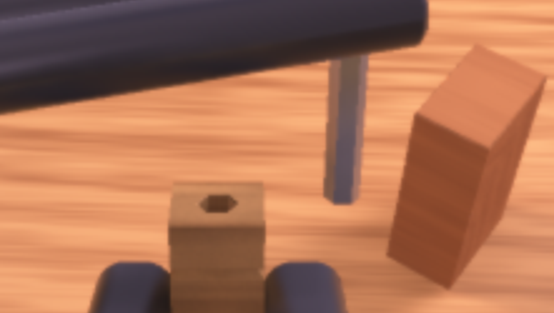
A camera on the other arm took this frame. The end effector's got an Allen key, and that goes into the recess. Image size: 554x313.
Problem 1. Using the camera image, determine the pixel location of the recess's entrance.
(217, 203)
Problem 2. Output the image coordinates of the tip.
(341, 198)
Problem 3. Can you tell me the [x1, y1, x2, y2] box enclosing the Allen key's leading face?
[324, 190, 358, 206]
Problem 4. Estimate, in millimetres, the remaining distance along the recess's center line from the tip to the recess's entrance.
1.5 mm
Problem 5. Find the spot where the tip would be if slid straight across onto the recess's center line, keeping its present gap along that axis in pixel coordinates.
(217, 194)
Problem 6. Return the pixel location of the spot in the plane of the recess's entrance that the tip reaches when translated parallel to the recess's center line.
(340, 207)
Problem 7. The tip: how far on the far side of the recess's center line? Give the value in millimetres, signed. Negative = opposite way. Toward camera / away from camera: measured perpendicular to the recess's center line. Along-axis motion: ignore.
-0.6
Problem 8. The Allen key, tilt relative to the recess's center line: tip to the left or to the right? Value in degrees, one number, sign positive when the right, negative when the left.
0
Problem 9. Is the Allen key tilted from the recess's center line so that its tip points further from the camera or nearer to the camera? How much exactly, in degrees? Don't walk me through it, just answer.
0 degrees
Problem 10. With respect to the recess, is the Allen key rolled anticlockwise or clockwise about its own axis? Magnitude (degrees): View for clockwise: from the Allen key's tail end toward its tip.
Unclear from this view: probably between 15 degrees clockwise and 17 degrees anticlockwise. A closer look or another angle would help.
